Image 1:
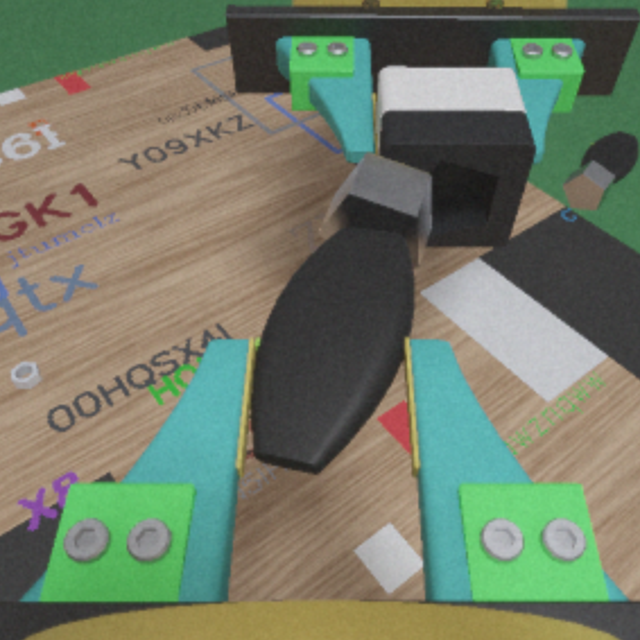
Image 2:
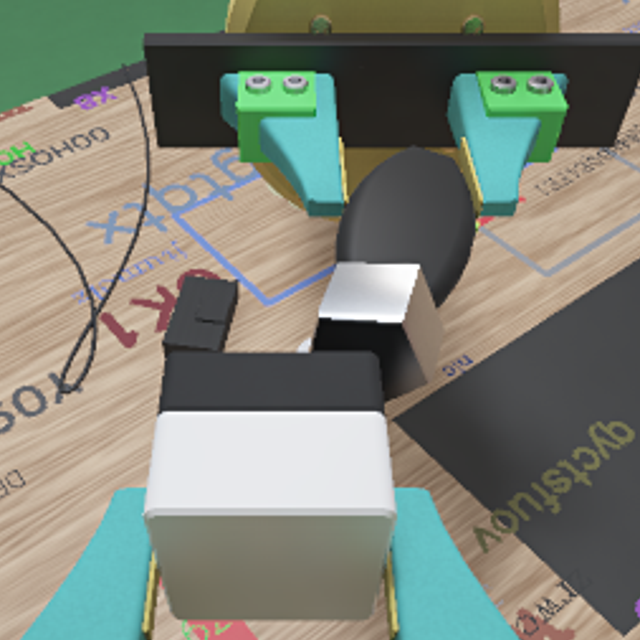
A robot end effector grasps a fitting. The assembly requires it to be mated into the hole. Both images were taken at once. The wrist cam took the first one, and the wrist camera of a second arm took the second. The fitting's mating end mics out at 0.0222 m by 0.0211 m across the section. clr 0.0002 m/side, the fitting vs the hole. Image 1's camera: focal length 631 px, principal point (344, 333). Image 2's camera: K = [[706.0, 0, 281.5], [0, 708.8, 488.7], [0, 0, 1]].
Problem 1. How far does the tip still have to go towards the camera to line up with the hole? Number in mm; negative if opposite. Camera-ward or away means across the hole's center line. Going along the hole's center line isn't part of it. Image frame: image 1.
-9.7
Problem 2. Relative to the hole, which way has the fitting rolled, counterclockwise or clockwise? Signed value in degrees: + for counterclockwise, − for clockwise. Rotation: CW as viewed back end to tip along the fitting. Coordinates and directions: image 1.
8
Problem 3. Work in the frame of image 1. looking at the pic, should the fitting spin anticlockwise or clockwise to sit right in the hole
clockwise
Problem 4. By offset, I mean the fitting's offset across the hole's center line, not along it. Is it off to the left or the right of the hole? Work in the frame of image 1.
left
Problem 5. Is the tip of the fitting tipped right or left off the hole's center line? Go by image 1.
right
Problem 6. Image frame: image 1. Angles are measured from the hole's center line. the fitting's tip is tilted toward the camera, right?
no
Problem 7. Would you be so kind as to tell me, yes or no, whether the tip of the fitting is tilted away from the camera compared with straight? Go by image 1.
Yes
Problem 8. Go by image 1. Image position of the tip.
(388, 194)
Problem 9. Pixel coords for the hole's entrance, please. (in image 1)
(451, 200)
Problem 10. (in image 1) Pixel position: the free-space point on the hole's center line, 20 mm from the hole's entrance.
(460, 264)
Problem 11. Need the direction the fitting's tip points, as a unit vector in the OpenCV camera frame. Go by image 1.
[0.28, -0.77, 0.58]
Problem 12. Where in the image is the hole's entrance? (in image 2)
(272, 419)
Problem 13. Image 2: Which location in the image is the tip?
(363, 363)
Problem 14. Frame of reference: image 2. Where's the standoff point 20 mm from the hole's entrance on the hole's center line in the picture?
(273, 338)
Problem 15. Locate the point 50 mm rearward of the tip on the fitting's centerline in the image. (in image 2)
(417, 197)
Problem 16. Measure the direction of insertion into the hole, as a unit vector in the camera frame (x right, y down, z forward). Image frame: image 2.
[0.00, 0.81, -0.59]
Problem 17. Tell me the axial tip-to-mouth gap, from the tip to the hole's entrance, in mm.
6.1 mm
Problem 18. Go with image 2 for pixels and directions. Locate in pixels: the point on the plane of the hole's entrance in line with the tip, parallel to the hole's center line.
(366, 390)
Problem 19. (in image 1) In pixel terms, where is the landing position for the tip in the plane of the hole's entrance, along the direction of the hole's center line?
(387, 176)
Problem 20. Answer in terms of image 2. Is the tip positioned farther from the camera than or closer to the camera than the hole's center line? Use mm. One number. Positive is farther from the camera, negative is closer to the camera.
-5.9
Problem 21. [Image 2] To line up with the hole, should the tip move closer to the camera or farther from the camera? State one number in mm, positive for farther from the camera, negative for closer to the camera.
5.9
